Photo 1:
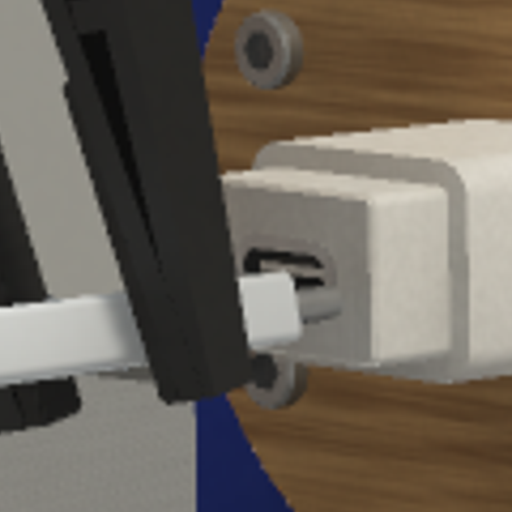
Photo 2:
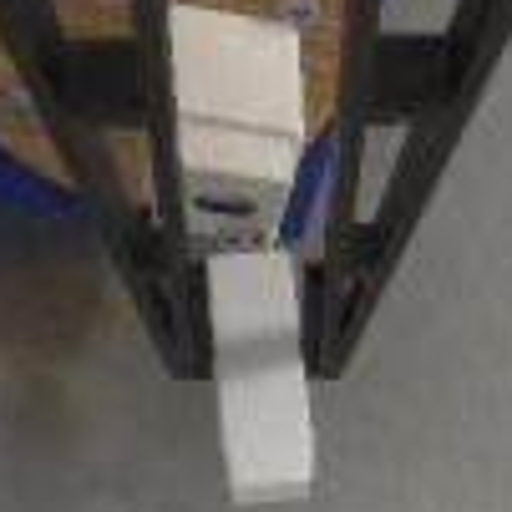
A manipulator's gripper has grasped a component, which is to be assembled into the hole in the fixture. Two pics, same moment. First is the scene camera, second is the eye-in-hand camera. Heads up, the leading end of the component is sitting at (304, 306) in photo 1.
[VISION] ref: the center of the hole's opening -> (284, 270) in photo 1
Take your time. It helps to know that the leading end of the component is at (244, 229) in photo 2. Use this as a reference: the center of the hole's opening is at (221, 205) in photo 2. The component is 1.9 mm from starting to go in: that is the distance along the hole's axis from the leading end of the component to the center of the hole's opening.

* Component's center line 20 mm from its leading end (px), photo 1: (121, 331)
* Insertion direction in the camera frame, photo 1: [0.81, -0.02, 0.59]
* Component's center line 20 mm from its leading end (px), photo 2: (255, 334)
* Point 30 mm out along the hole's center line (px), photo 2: (224, 367)
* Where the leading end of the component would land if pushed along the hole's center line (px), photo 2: (244, 220)
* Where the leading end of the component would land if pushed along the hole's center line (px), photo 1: (321, 304)

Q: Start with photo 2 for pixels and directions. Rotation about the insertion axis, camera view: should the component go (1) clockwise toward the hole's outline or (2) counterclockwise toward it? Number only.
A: 1

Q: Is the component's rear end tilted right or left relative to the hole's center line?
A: Right

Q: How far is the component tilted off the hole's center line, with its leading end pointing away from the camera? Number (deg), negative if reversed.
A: 0

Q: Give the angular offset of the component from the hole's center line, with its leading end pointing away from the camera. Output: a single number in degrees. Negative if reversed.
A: 0

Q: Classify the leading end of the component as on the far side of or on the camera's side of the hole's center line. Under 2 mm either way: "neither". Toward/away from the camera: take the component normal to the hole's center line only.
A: Far side

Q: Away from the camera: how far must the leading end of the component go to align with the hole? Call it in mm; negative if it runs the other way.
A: -3.0
